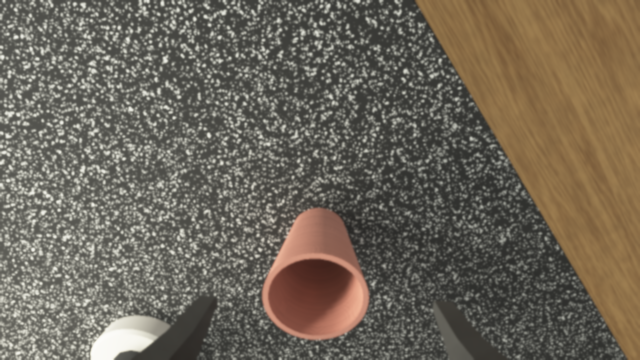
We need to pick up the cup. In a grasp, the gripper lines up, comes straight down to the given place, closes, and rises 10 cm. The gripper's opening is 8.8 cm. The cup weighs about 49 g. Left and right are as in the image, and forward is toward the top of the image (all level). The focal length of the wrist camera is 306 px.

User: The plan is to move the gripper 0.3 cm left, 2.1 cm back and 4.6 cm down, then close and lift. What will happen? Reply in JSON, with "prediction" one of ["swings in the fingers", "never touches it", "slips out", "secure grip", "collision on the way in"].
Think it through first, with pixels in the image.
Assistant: Open fingertips: (243, 272) and (396, 275)
Their height above the table: 8.8 cm
Way in: clear.
Between the pads: nothing. They close 0.5 cm short of it.
Answer: {"prediction": "never touches it"}

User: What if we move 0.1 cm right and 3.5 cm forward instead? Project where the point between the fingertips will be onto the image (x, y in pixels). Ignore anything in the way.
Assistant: (326, 226)

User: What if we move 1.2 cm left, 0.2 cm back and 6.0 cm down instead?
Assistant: (304, 231)
